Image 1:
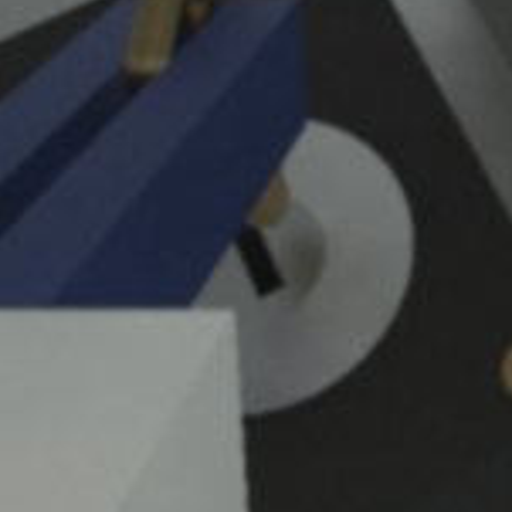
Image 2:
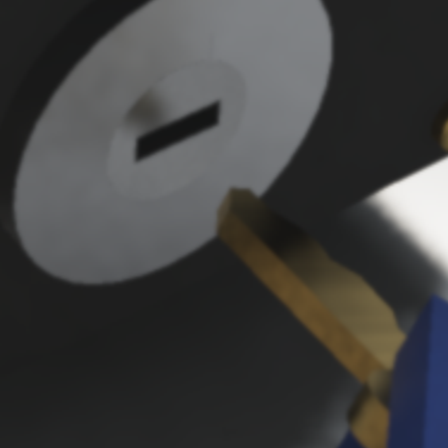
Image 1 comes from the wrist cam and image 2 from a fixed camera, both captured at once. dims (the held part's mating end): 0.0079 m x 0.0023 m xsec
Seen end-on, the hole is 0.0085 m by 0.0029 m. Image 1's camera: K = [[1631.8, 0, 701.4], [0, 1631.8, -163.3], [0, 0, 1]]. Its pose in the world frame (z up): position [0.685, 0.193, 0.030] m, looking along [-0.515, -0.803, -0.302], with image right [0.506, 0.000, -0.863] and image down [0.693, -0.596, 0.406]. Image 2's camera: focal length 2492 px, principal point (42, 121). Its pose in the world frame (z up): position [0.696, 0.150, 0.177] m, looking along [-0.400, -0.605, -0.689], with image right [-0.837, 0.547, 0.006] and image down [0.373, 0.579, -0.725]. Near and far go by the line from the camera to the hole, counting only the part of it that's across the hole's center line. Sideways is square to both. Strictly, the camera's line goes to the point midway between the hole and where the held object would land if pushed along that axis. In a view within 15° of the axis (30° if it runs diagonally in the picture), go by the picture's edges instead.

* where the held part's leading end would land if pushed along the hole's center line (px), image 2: (192, 158)
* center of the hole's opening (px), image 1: (257, 258)
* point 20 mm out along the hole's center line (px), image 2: (329, 283)
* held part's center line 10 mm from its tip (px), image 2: (308, 275)
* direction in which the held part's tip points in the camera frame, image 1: [0.00, 0.60, 0.80]
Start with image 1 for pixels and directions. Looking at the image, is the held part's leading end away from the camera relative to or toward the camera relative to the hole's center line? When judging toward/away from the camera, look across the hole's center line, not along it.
away
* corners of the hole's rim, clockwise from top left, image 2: (135, 137), (220, 98), (218, 124), (134, 163)
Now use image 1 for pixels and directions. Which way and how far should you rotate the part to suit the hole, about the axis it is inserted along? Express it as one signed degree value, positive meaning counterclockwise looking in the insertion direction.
+30°
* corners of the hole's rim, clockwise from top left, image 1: (228, 231), (255, 217), (286, 286), (258, 300)
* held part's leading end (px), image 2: (233, 199)
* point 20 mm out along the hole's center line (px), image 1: (209, 173)
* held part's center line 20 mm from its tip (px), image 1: (230, 110)
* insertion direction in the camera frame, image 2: [-0.55, -0.58, 0.60]
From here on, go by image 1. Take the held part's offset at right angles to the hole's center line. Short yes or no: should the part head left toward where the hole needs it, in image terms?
Yes
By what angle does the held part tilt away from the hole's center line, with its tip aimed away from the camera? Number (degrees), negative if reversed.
0
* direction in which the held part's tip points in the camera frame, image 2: [-0.55, -0.58, 0.60]
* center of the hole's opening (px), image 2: (177, 130)
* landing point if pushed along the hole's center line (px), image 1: (288, 225)
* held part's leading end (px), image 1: (276, 202)
